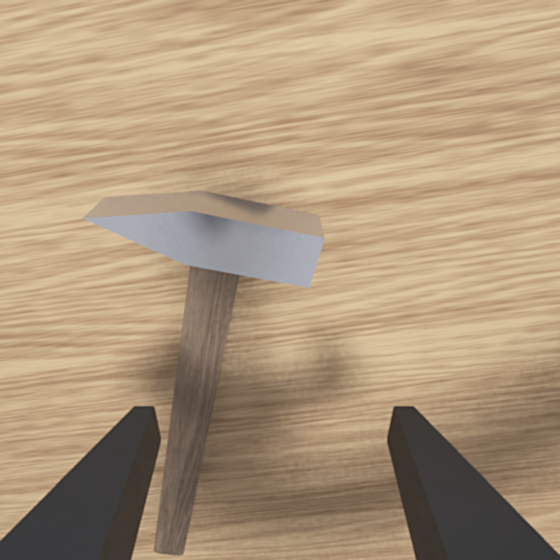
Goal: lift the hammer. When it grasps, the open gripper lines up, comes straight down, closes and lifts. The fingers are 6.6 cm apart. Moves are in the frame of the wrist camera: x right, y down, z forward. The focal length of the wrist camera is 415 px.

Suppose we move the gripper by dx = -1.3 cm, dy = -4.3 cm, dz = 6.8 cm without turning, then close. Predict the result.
It's held firmly, and lifts cleanly.
